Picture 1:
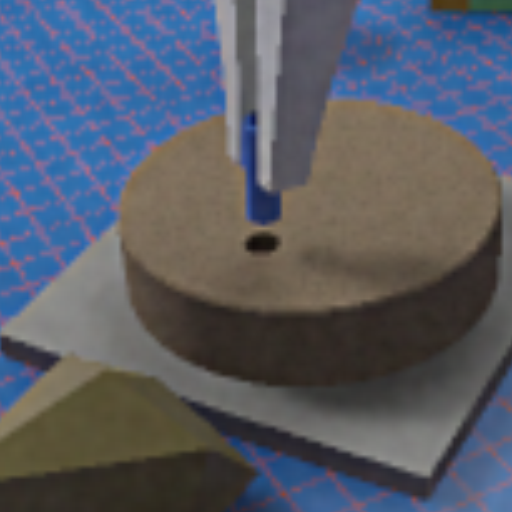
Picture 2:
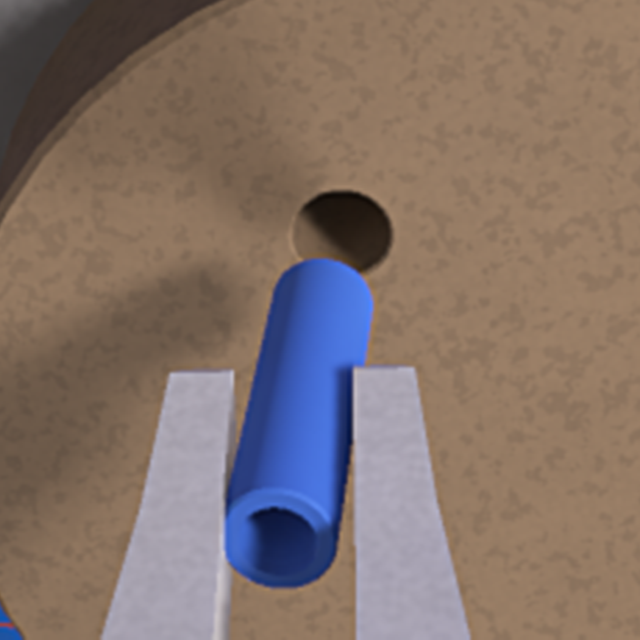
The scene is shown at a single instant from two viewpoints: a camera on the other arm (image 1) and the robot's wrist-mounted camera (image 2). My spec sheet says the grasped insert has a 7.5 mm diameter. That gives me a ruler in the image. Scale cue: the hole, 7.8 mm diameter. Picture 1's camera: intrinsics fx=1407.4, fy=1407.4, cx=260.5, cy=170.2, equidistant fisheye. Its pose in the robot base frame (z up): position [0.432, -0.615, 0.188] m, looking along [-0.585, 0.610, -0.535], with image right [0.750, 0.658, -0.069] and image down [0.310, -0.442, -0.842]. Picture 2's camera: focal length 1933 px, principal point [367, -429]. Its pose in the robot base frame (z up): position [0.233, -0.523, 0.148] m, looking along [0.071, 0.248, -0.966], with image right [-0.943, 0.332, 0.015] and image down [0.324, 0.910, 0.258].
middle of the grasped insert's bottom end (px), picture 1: [264, 213]
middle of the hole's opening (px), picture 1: [262, 242]
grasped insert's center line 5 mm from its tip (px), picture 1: [263, 195]
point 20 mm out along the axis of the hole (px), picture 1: [256, 163]
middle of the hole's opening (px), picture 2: [341, 235]
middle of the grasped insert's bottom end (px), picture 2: [322, 303]
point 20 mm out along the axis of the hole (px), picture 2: [341, 408]
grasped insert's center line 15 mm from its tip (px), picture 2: [296, 441]
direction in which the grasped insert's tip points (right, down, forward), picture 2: [0.09, -0.25, 0.96]
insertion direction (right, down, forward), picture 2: [-0.02, -0.26, 0.97]
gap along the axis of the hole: 8.2 mm
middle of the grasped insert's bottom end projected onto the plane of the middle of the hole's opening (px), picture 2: [323, 237]
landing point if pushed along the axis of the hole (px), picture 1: [266, 245]
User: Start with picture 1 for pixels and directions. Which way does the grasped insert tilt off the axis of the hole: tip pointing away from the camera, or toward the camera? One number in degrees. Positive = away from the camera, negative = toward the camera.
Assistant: 6
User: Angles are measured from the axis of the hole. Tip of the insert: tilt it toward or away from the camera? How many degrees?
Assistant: Toward, 6°
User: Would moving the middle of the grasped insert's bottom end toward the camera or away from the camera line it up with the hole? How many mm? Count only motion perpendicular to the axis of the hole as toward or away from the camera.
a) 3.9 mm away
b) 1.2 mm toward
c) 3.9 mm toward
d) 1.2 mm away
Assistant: d
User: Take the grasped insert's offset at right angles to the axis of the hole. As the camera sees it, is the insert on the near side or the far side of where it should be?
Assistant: the near side
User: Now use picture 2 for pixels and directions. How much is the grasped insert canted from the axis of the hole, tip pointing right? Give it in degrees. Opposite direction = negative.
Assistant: 6
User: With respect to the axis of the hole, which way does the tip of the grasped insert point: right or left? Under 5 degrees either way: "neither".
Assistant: right
